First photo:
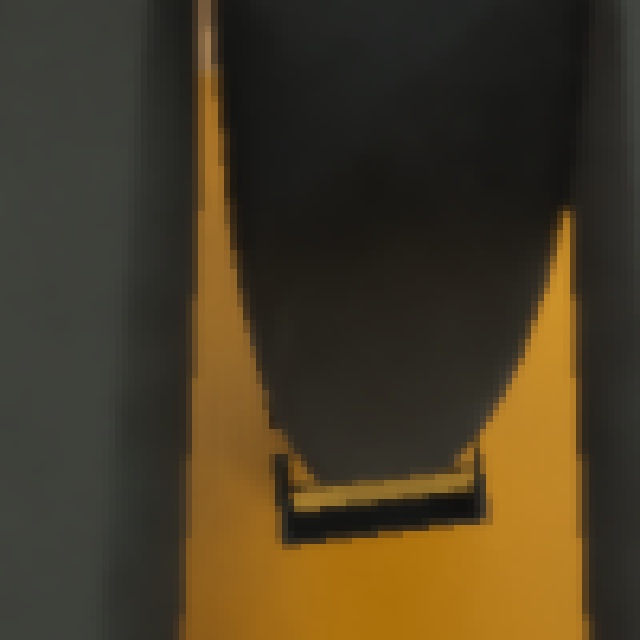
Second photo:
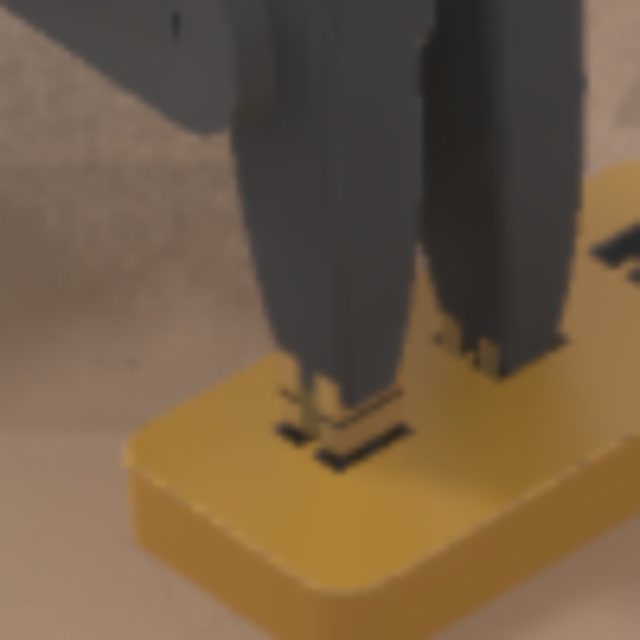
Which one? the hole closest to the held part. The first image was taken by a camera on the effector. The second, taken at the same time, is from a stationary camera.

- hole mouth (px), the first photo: (373, 429)
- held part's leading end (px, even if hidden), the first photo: (371, 425)
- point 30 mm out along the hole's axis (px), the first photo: (374, 112)
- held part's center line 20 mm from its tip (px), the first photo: (375, 227)
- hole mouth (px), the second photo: (342, 430)
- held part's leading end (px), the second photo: (343, 427)
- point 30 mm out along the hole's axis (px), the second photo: (326, 150)
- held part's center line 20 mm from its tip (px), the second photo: (332, 243)
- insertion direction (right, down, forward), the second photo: [-0.06, 0.75, 0.66]
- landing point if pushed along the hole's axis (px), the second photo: (344, 430)
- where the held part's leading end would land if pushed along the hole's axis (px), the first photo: (371, 427)
